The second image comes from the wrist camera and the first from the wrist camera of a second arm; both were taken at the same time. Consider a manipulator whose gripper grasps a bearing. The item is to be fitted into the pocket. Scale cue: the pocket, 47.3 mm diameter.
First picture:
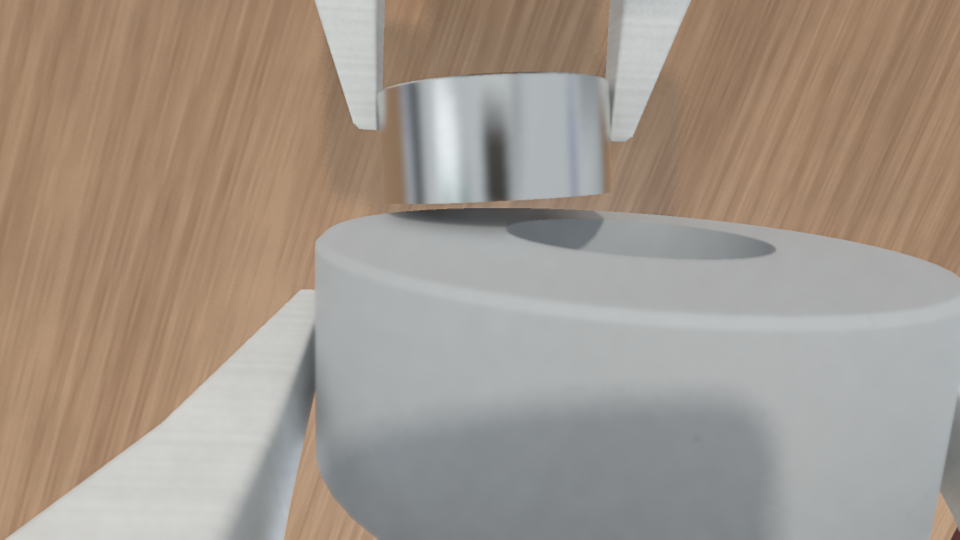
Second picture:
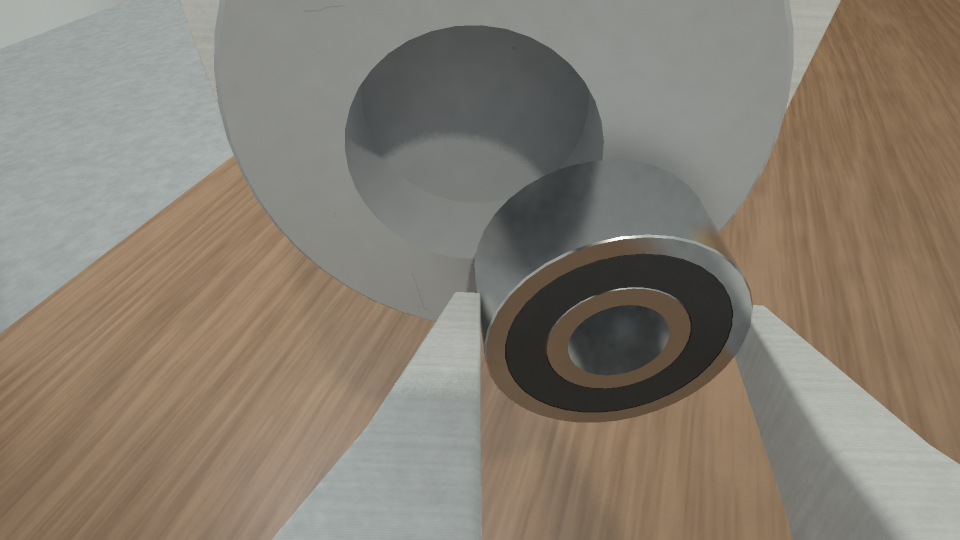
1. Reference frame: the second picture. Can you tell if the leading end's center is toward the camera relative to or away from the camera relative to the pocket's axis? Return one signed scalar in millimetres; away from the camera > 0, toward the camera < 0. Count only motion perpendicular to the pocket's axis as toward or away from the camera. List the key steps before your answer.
The second picture: leading end at (592, 261), pocket at (474, 155)
The first picture: leading end at (497, 196), pocket at (635, 235)
Let g be the gap along the axis, d the offset away from the second picture's camera, and s the offset to the right in the second picture
s ≈ 20.0 mm
In the second picture it looks 19.9 mm out along the axis: 0.47 g + 0.87 d - 0.15 s = 19.9
In the first picture it looks 5.9 mm out along the axis: 0.99 g + 0.12 d - 0.06 s = 5.9
Solving: g = 4.3 mm, d = 24.0 mm
Final answer: 24.0
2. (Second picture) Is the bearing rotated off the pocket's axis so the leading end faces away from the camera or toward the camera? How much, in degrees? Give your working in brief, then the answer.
If it were straight, the bearing would be seen about 38° from end-on
It's seen about 43° from end-on
Its tail end leans 43 - 38 = 5° away from the camera, so its leading end points toward the camera
Final answer: Toward, 5 degrees
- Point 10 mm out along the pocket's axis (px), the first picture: (640, 180)
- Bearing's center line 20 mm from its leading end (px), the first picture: (492, 98)
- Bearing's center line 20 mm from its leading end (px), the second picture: (616, 335)
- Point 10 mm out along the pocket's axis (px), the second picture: (473, 183)
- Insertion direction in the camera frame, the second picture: [0.00, -0.61, 0.80]
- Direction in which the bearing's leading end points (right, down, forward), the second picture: [-0.09, -0.65, 0.75]
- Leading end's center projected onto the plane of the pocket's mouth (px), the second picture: (589, 248)
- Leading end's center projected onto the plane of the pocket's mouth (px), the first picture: (496, 217)
